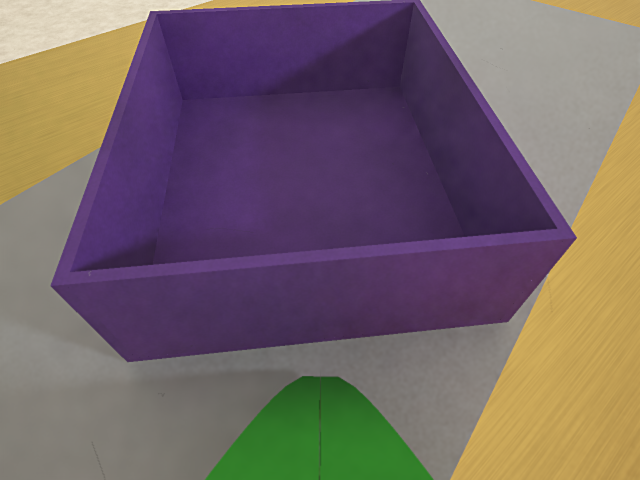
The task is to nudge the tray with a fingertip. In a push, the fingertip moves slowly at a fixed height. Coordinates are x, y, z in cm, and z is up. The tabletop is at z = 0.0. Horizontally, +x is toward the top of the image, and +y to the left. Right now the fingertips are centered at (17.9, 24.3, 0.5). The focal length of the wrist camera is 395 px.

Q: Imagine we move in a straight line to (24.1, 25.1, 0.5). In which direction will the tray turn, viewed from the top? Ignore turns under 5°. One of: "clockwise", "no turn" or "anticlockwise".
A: no turn

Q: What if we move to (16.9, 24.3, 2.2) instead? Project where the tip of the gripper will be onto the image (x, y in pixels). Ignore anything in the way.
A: (320, 404)

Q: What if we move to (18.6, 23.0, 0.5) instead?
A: (356, 369)
